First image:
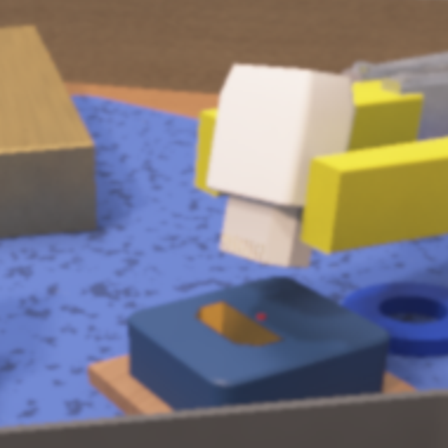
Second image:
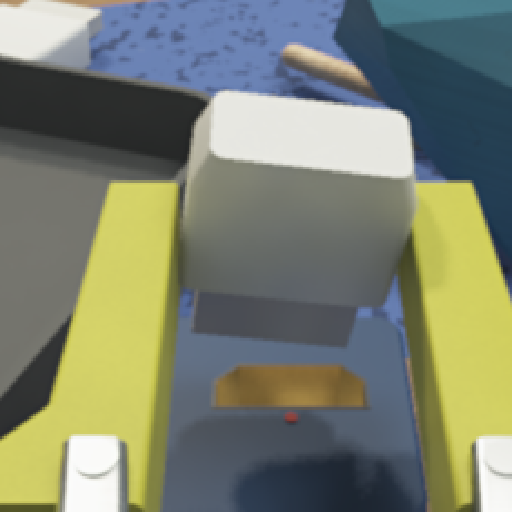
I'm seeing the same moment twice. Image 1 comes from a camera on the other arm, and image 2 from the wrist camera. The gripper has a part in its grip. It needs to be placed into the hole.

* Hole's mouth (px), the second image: [290, 385]
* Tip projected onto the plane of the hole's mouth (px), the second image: [269, 400]
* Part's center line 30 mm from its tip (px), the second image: [301, 180]
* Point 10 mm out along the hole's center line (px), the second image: [290, 336]
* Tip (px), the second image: [269, 316]
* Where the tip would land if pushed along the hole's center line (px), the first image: [254, 326]
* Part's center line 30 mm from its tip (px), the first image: [283, 115]
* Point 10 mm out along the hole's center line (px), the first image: [235, 284]
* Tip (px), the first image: [258, 257]
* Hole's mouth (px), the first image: [233, 325]
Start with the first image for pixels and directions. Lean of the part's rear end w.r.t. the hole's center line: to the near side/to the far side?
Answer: Far side
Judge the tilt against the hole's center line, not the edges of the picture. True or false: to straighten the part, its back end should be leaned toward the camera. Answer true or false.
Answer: true
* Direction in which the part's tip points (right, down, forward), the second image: [-0.14, 0.72, 0.68]
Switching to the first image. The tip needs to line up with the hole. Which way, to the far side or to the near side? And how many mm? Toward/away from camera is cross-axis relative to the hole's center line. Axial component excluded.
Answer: Far side, 1 mm
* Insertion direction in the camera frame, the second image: [0.00, 0.88, 0.48]
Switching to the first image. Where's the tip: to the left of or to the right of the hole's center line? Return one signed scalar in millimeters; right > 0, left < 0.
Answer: 5
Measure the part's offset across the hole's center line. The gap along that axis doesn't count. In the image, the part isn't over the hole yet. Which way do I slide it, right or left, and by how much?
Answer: Left, 5 mm
